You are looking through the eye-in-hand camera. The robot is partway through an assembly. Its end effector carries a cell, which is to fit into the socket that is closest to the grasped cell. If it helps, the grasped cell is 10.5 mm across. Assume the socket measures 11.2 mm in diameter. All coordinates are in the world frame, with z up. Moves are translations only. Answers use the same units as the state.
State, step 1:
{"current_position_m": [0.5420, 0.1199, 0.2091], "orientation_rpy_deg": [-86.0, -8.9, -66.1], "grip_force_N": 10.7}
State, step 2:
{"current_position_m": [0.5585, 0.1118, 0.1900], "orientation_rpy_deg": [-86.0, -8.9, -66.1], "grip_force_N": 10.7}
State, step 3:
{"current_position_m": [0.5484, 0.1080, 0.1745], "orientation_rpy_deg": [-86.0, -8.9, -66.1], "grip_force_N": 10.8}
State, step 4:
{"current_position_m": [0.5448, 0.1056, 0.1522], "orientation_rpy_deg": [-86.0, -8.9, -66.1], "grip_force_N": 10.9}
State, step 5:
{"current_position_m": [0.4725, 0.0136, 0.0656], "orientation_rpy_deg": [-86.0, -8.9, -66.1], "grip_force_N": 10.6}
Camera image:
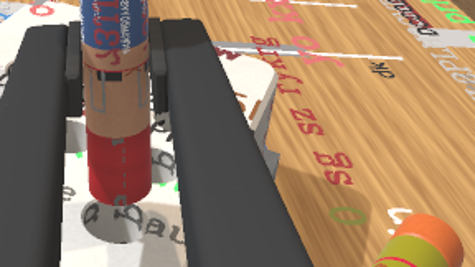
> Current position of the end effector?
[0.4725, 0.0136, 0.0656]
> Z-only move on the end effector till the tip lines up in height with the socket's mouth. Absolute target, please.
[0.4725, 0.0136, 0.0594]
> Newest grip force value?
10.6 N
